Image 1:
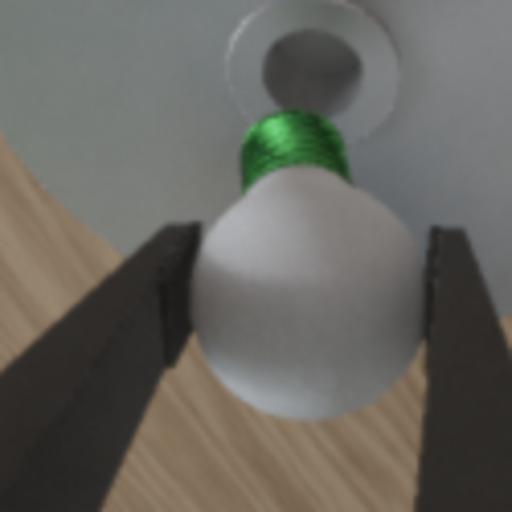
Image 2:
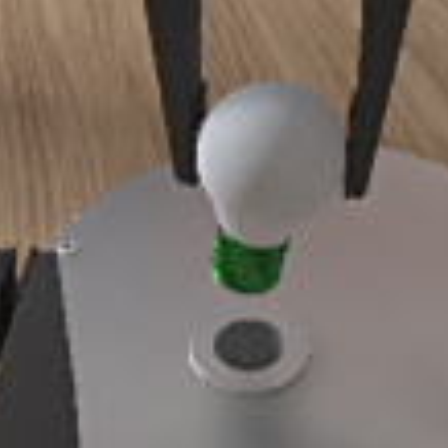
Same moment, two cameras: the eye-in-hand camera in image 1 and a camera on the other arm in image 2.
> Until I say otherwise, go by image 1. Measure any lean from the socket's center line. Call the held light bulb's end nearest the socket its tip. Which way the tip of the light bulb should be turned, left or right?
It should be turned to the right.
